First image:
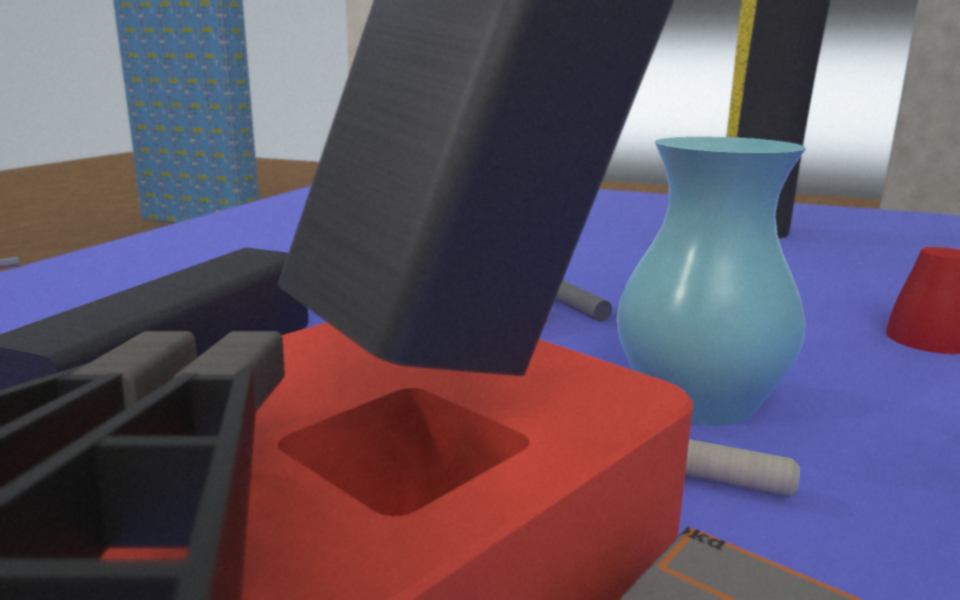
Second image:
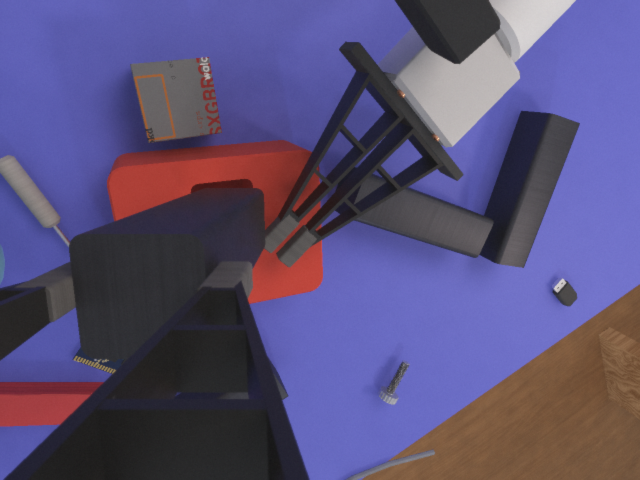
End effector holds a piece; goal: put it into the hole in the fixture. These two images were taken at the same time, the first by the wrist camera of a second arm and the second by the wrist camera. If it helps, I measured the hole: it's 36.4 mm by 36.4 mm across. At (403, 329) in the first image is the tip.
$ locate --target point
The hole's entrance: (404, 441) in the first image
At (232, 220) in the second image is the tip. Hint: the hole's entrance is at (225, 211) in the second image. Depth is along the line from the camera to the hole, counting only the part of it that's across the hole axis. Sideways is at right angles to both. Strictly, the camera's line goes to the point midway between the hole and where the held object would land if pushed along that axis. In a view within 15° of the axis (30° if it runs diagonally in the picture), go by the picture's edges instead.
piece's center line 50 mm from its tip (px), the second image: (210, 238)
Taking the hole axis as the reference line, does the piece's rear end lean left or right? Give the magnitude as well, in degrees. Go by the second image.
left, 14 deg
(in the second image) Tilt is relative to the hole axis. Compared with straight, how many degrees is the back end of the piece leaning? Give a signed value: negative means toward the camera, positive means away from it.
-16°
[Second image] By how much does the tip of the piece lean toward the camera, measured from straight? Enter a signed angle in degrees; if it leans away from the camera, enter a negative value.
-16°
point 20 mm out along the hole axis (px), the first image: (402, 343)
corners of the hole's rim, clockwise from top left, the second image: (189, 184), (252, 177), (257, 234), (198, 243)
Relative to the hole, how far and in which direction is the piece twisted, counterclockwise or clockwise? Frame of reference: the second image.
It's twisted 4° clockwise.
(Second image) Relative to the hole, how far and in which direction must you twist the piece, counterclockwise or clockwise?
Twist it 4° counterclockwise.
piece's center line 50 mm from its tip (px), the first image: (503, 57)
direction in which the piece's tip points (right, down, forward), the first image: [-0.35, 0.92, 0.15]
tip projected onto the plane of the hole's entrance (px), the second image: (225, 209)
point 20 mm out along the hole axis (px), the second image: (230, 220)
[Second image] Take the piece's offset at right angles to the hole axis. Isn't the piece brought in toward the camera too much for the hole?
Yes
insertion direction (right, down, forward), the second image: [-0.35, -0.32, 0.88]
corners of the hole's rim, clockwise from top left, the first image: (268, 442), (412, 384), (539, 441), (393, 523)
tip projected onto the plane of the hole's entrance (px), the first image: (405, 444)
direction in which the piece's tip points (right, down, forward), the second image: [0.00, -0.21, 0.98]
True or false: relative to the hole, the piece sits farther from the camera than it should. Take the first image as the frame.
False
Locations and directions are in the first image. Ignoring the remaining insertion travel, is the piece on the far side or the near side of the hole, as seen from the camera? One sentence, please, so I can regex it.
It is on the near side.
